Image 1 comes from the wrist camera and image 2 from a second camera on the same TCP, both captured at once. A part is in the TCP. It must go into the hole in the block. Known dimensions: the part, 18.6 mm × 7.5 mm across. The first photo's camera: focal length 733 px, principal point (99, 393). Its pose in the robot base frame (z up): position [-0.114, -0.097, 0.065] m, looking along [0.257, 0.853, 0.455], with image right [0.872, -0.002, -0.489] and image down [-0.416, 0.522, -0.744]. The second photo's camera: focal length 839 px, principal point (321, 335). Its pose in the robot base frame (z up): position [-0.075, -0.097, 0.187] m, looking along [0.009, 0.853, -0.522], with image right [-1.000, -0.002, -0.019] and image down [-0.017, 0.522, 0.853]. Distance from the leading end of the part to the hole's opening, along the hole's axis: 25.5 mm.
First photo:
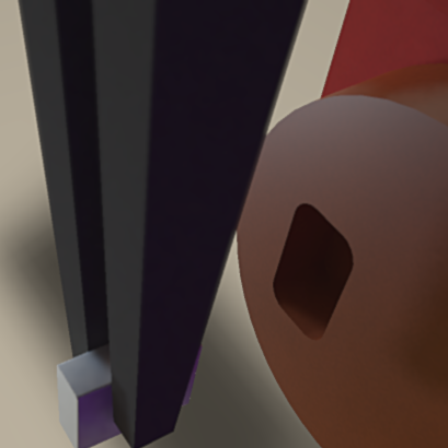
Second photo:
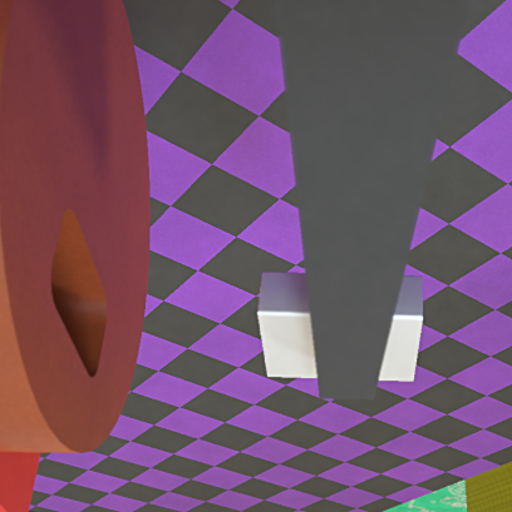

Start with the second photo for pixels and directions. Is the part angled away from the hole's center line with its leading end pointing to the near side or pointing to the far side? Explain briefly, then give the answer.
Leading end at (264, 326)
20 mm back along its center line: (398, 330)
If it were straight, that would be at (398, 328)
The difference has a component of 0.4 px to the near side
At about 0.57 px/mm, that's 0.4 / 0.57 = 0.7 mm
Its rear end leans asin(0.7 / 20) = 2° that way, so its leading end points to the far side
Answer: far side

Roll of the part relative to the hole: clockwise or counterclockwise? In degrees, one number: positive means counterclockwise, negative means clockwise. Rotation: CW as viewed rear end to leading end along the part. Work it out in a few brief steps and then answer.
Across its leading end, its midline runs from (262, 347) to (266, 305)
Matched to the hole, that would run from (262, 347) to (266, 305)
So it's rolled about 0°
Answer: 0

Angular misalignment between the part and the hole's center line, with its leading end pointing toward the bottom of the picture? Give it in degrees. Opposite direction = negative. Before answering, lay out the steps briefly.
Leading end at (264, 326)
20 mm back along its center line: (398, 330)
If it were straight, that would be at (398, 328)
The difference has a component of 1.6 px toward the bottom of the picture
At about 6.68 px/mm, that's 1.6 / 6.68 = 0.2 mm
Its rear end leans asin(0.2 / 20) = 1° that way, so its leading end points toward the top of the picture
Answer: -1

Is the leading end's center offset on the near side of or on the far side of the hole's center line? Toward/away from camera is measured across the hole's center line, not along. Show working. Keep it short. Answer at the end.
The second photo: leading end at (264, 326), hole at (82, 297)
The first photo: leading end at (184, 360), hole at (309, 275)
Let g be the gap along the axis, d the offset away from the second photo's camera, and s the offset downward in the second photo
s ≈ 3.8 mm
In the second photo it looks 26.4 mm out along the axis: 0.96 g + 0.28 d = 26.4
In the first photo it looks 4.3 mm across the axis (down is positive): 0.89 d - 0.46 s = 4.3
Solving: g = 25.5 mm, d = 6.8 mm
Answer: far side
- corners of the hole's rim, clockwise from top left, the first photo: (300, 192), (360, 252), (317, 349), (268, 293)
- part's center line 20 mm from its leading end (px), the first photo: (82, 404)
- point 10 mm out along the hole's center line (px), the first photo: (262, 297)
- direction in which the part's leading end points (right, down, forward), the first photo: [0.89, -0.38, 0.26]
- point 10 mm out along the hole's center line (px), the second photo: (152, 298)
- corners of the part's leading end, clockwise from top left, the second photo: (261, 269), (271, 337), (267, 378), (257, 313)
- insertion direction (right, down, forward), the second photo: [-1.00, -0.02, 0.01]
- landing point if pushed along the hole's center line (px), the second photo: (95, 323)
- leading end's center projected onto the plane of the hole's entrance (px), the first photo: (300, 305)
